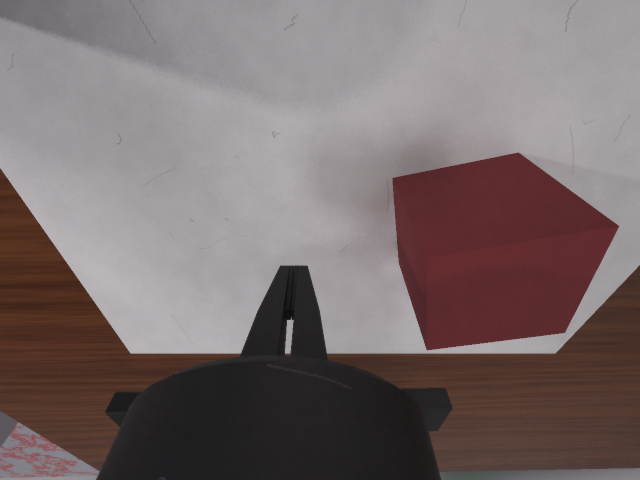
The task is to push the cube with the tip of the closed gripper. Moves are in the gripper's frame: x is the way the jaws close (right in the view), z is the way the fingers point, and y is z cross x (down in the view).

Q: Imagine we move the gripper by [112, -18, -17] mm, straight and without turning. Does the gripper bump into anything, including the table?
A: Yes

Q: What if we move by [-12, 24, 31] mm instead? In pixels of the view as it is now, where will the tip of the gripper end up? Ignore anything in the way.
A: [279, 261]

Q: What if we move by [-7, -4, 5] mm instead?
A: [278, 255]

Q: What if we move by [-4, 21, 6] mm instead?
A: [288, 290]

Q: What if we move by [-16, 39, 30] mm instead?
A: [273, 281]

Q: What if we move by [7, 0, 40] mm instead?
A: [310, 217]

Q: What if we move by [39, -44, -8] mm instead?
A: [404, 189]

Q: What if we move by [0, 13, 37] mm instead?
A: [299, 240]

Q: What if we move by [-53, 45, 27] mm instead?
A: [213, 292]
